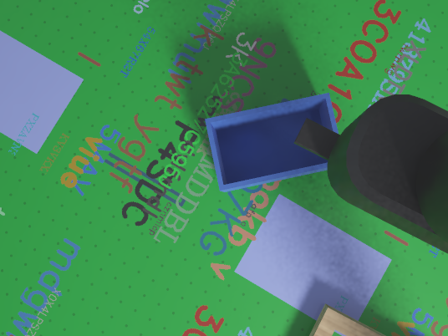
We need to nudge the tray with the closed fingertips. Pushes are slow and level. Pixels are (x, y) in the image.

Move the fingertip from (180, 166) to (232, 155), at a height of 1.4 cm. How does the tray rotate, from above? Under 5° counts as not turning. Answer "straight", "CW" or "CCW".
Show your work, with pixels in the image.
In the image, it goes mostly right.
The center of mass is at (274, 145).
The push's line passes through the center of mass.
Pushing right, through the center of mass, slides it with almost no turn.
Answer: straight
